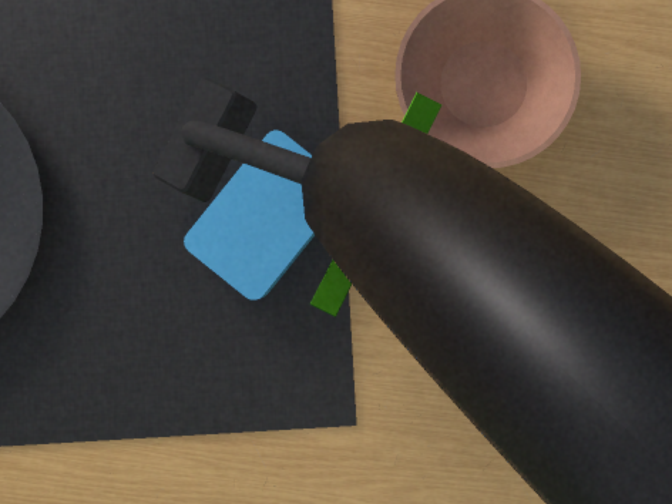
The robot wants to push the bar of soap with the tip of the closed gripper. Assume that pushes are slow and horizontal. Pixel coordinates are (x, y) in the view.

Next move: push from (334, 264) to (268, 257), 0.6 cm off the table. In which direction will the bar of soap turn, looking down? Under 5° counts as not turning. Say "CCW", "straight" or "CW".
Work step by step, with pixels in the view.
In the view, it goes mostly left.
The center of mass is at (267, 215).
The push's line passes below the center of mass.
Pushing left, below the center of mass, turns it clockwise.
Answer: CW
